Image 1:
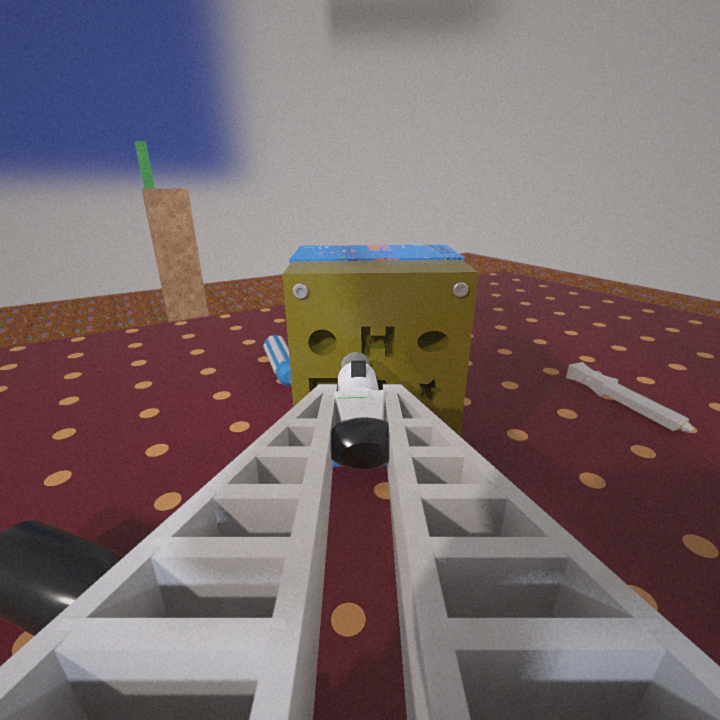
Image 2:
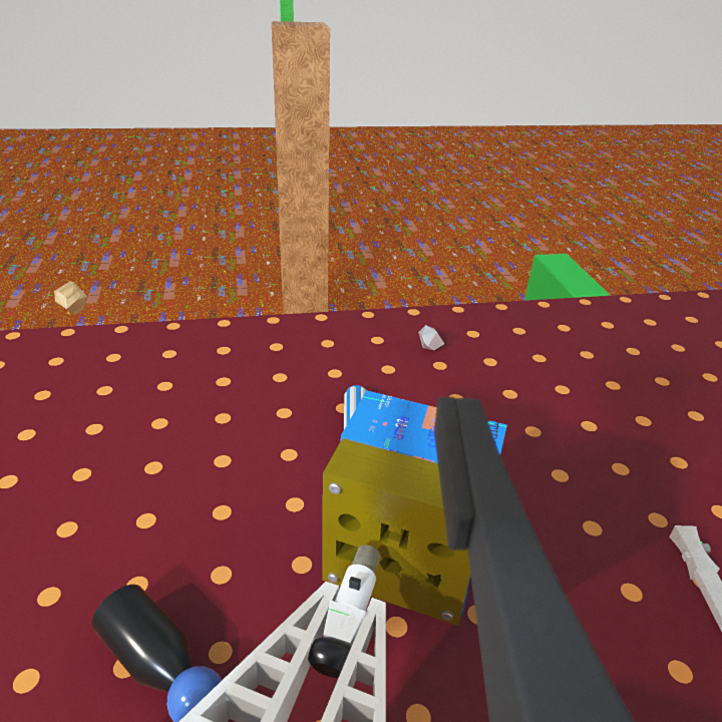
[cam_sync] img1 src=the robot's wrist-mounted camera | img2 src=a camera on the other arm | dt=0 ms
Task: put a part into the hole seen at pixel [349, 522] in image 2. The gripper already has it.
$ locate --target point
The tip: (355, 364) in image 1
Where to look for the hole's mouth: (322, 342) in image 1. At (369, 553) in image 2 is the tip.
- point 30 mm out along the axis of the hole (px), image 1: (314, 382)
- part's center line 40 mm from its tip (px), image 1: (362, 430)
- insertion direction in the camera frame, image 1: [-0.01, -0.40, 0.91]
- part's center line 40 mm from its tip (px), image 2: (336, 643)
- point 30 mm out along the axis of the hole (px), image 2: (321, 582)
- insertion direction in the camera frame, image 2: [0.33, -0.53, 0.78]
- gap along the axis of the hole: 7.3 mm
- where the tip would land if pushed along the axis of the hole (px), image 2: (374, 539)
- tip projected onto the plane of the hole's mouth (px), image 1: (355, 356)
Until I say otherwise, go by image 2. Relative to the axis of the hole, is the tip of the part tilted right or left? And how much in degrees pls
left, 1.9 degrees
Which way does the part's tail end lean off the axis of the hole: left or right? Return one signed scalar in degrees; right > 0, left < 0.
1.9
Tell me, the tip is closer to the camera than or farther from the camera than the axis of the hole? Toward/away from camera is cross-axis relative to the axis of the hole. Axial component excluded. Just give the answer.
farther
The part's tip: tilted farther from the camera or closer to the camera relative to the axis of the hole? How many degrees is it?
farther, 1.2 degrees
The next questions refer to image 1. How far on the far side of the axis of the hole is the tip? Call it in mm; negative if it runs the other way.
4.0
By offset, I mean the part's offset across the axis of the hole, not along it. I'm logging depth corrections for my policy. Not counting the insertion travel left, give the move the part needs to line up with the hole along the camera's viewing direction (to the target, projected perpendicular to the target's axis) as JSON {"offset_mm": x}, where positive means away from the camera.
{"offset_mm": -4.0}
